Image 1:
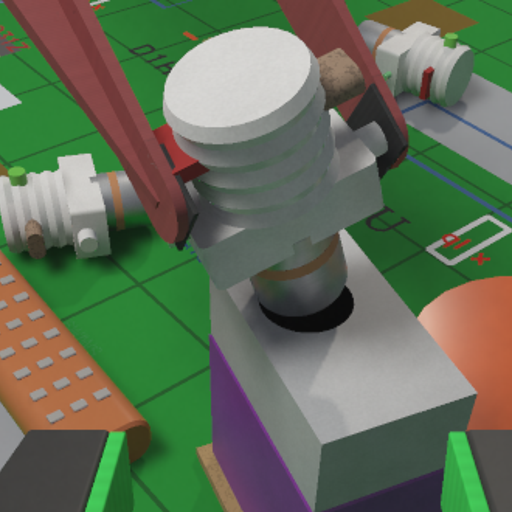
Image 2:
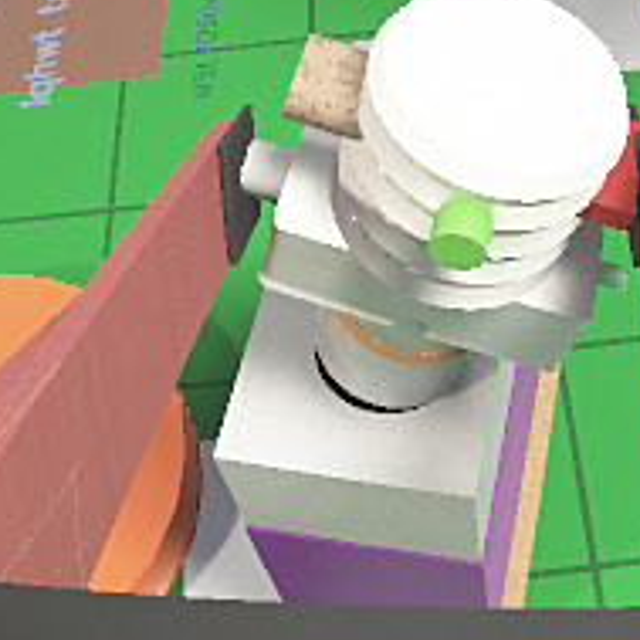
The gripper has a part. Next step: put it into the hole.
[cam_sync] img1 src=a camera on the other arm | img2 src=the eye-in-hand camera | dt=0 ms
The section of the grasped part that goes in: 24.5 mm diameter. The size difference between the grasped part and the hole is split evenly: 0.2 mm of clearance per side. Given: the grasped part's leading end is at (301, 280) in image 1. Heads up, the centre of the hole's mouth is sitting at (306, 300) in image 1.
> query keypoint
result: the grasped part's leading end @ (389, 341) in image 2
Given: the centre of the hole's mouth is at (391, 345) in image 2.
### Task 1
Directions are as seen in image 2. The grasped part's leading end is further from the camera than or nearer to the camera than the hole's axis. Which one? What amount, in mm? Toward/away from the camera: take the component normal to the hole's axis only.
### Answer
Nearer, 2 mm

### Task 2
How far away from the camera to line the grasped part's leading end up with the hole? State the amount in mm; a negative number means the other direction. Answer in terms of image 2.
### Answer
+2

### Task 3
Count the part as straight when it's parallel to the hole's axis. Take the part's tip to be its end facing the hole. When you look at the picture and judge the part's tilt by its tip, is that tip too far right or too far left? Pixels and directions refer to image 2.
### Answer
The tip is too far left.
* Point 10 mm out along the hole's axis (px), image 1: (308, 270)
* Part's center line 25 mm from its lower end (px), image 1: (279, 212)
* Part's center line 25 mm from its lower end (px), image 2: (428, 253)
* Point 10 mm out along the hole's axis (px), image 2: (385, 311)
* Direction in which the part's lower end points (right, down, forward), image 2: [-0.31, 0.60, 0.74]
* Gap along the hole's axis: 5 mm
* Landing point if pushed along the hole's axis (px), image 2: (392, 357)
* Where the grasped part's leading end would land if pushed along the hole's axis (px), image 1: (300, 295)

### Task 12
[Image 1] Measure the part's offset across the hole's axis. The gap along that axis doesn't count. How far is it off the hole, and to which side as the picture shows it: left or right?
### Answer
2 mm to the left

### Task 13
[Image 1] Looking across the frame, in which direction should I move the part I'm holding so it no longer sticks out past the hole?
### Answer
To the right.
